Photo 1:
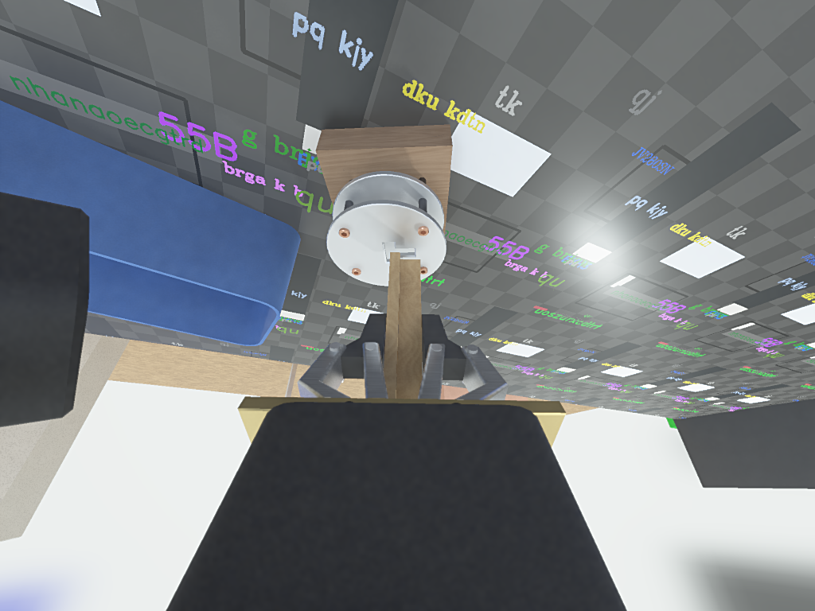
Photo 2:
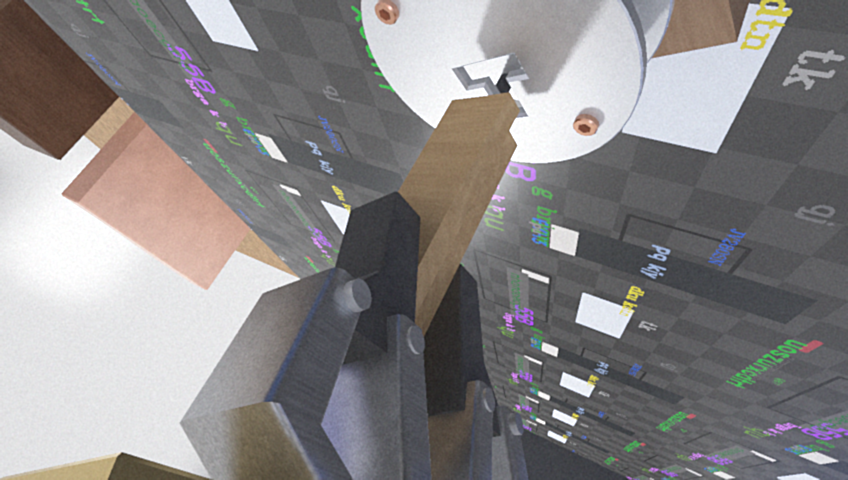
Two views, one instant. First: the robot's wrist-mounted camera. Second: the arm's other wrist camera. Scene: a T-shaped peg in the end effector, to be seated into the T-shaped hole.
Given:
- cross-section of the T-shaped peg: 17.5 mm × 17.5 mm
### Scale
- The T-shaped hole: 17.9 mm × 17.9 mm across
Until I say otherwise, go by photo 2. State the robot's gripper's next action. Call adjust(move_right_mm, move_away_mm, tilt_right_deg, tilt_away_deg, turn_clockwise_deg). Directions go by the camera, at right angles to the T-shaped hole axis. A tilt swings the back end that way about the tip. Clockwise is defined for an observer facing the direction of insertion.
adjust(-2.7, -2.3, 0, 0, -4)
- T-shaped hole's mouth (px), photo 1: (399, 253)
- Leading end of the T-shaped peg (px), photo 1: (405, 262)
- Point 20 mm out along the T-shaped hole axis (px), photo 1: (398, 279)
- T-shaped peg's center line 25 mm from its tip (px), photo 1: (404, 297)
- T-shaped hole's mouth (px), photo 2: (499, 91)
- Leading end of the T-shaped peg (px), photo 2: (494, 122)
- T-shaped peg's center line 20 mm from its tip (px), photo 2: (462, 183)
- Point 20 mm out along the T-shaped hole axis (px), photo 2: (467, 149)
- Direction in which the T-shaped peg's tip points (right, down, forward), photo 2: [0.44, -0.82, 0.36]
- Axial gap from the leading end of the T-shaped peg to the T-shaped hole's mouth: 7.4 mm
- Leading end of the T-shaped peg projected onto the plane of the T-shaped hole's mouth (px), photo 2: (505, 101)
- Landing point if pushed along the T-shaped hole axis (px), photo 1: (405, 253)
